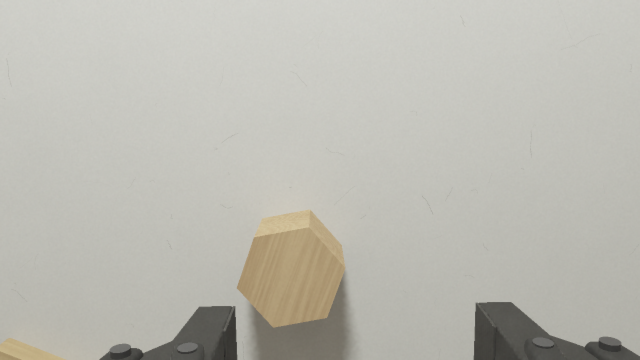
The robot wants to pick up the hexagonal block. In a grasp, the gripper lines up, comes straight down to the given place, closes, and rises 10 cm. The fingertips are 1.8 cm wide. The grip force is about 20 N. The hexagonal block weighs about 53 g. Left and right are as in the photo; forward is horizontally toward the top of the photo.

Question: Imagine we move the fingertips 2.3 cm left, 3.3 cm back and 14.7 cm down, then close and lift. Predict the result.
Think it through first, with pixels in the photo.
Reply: Open fingertips: (236, 274) and (356, 272)
Their height above the table: 1.4 cm
Way in: clear.
The fingers overlap it by 2.9 cm from their tips.
Width at the pads: 5.3 cm
Once gripped, the pads press on it about 10° from head-on.
Weight: about 53 g
Center of mass: (292, 265), 0.7 cm horizontally from the middle of where it's gripped
The pads can hold that.
Answer: It's held firmly, and lifts cleanly.
